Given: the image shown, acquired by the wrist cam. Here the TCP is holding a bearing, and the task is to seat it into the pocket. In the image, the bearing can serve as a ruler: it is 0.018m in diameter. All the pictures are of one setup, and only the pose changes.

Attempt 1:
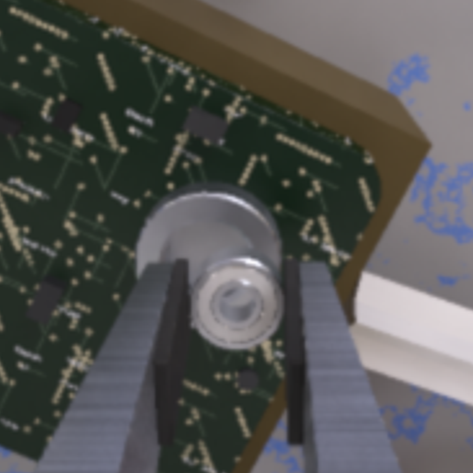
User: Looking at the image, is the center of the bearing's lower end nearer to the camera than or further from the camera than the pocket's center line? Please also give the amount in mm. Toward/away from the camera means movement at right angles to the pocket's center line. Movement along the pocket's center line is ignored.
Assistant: nearer, 1 mm
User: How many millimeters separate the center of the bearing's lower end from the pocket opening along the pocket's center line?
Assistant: 11 mm

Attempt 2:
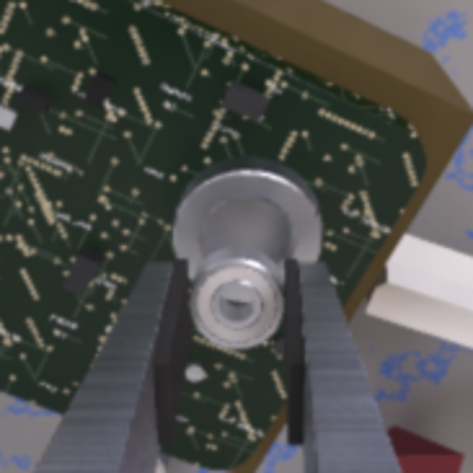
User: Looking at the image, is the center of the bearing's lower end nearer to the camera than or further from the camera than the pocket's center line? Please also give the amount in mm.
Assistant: further, 5 mm
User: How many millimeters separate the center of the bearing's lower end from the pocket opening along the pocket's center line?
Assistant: 10 mm

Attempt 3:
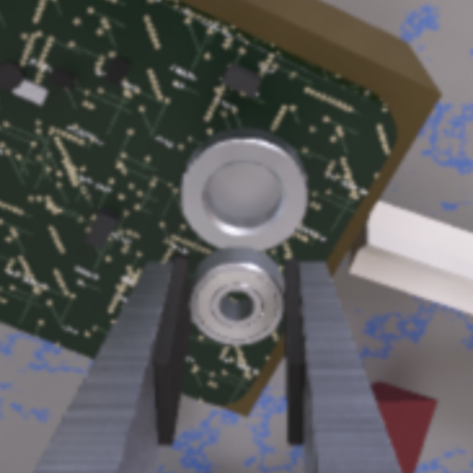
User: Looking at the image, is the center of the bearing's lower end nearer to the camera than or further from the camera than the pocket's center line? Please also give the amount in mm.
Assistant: 0 mm
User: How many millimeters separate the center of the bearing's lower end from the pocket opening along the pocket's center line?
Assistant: 34 mm

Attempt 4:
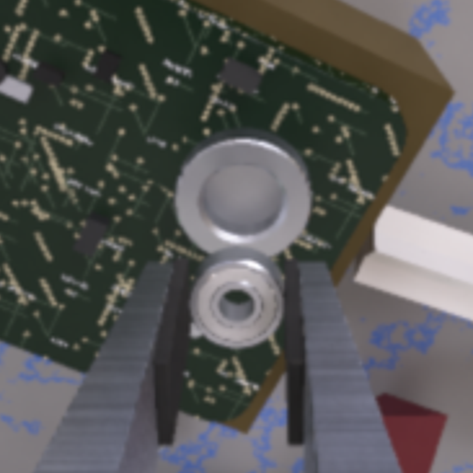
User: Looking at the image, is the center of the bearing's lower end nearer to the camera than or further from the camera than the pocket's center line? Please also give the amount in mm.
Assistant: further, 5 mm
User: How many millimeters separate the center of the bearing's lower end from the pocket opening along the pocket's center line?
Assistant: 24 mm

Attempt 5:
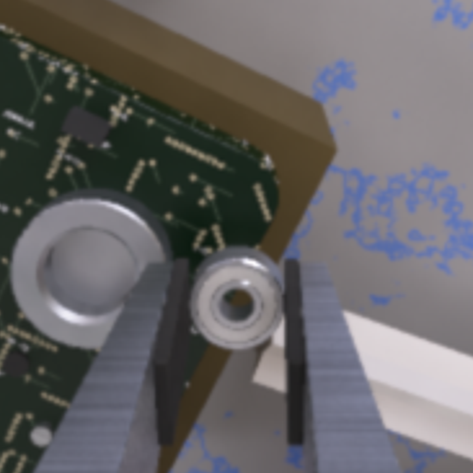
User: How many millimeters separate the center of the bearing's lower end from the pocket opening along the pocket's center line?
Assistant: 1 mm

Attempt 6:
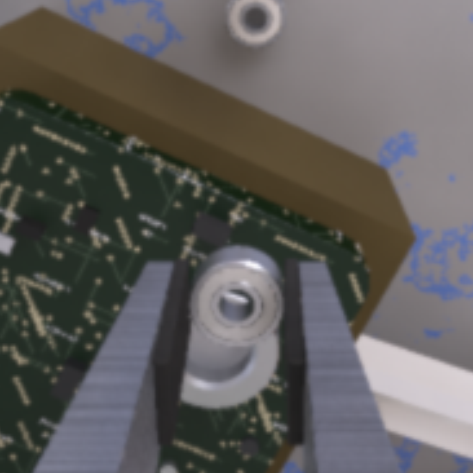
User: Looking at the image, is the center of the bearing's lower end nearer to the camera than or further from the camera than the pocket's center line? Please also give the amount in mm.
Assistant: nearer, 31 mm
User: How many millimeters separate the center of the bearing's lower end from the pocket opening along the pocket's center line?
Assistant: 22 mm

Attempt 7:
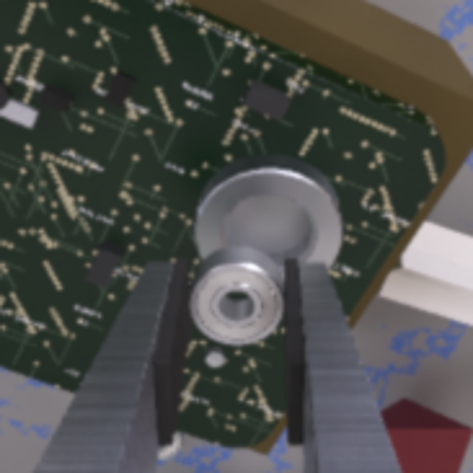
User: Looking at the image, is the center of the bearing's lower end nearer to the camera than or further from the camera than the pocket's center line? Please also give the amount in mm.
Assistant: further, 4 mm
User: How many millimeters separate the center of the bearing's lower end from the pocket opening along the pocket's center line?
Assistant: 11 mm

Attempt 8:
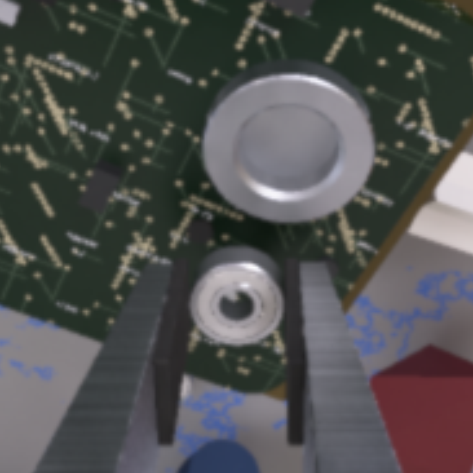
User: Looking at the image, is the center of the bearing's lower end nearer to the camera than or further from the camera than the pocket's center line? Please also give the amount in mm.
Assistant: further, 30 mm
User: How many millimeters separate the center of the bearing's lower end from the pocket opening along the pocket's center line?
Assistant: 1 mm
